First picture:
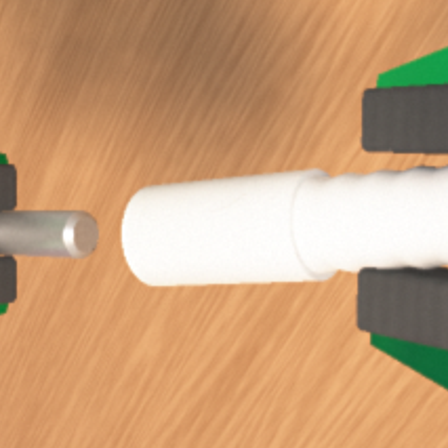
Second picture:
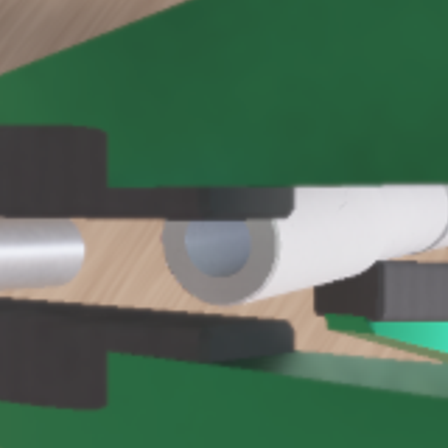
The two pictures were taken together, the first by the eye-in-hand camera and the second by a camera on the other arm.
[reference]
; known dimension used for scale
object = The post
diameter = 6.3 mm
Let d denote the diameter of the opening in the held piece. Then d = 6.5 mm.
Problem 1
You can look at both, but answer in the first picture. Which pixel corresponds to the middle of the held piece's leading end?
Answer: (154, 235)
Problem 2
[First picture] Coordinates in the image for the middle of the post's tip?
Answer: (86, 234)
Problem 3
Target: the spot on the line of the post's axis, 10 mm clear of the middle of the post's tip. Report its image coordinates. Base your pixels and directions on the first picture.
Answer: (141, 236)
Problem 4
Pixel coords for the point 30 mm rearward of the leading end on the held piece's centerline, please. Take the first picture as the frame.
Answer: (379, 220)
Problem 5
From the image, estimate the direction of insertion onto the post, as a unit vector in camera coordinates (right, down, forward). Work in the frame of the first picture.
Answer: [-0.81, 0.02, 0.59]
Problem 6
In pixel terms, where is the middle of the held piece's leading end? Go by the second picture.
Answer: (217, 242)
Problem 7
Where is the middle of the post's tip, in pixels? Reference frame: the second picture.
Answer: (59, 249)
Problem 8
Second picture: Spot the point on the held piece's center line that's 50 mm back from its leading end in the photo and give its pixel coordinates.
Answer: (435, 201)
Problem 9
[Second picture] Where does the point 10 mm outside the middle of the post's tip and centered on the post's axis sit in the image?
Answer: (127, 246)
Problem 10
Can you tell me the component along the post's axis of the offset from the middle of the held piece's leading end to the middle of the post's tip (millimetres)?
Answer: 17 mm
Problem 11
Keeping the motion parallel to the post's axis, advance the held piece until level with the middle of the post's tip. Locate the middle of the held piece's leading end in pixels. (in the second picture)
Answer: (108, 246)
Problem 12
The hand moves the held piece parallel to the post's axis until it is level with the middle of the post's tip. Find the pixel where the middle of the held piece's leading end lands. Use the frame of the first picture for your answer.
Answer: (57, 233)
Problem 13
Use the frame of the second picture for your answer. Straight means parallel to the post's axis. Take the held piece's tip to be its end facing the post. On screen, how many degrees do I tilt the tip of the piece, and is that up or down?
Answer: 4°, up
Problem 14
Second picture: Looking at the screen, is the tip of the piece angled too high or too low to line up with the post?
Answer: Too low
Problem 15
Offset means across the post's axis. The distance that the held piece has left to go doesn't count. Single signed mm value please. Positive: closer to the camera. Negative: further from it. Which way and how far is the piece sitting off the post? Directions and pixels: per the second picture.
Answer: 5
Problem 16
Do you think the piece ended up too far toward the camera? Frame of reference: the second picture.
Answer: Yes
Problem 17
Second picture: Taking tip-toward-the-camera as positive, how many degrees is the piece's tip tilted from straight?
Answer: 2 degrees
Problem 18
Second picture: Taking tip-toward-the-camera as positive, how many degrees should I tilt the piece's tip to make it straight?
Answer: -2 degrees
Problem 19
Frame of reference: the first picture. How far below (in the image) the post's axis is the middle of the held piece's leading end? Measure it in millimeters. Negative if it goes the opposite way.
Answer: 0
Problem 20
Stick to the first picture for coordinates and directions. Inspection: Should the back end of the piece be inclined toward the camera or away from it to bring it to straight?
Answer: The back end should be inclined 2° toward the camera.
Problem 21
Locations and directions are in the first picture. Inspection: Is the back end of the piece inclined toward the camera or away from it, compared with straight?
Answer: The back end is inclined 2° away from the camera.
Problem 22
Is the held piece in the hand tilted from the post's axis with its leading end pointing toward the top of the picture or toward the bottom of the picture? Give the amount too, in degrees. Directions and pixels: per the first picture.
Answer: Down, 4°
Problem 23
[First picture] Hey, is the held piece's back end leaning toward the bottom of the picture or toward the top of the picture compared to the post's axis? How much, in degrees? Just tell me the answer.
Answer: Up, 4°
